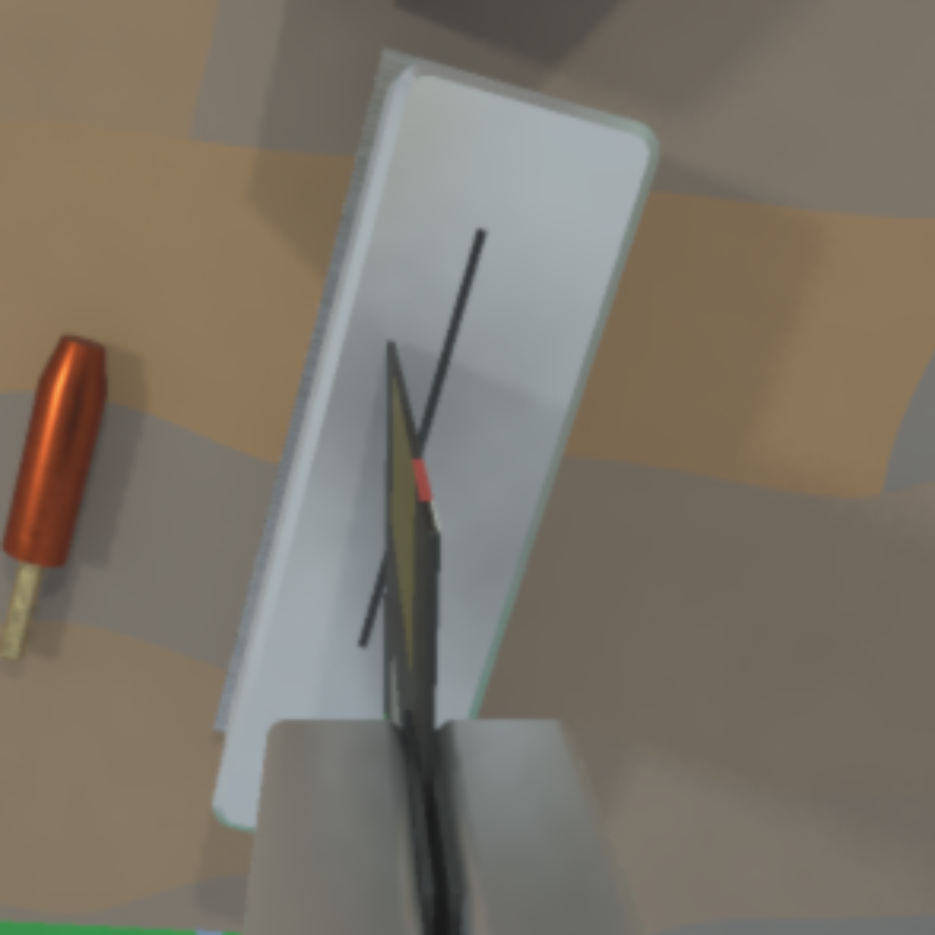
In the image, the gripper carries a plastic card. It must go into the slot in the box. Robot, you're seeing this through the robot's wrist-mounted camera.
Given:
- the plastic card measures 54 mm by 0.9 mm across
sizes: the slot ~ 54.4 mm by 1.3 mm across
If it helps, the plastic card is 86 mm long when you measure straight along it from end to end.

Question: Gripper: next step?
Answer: Turn the plastic card 15° clockwise, as seen from its tail end. Move the plastic card 3.7 mm right and 13.2 mm up in the image. Then guide it straight in.
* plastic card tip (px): [388, 556]
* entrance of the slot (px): [418, 450]
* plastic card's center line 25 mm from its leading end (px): [394, 620]
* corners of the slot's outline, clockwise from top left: [474, 236], [485, 239], [368, 641], [359, 639]
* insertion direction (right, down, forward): [0.00, -0.38, 0.92]
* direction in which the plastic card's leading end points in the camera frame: [0.00, -0.38, 0.92]
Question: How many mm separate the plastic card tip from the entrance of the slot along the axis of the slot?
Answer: Unclear from nearly end-on: about 0 to 13 mm. A look from the side would settle it.
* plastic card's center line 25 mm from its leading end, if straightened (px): [394, 620]
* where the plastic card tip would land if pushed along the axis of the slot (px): [387, 552]
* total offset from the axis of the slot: 13.8 mm
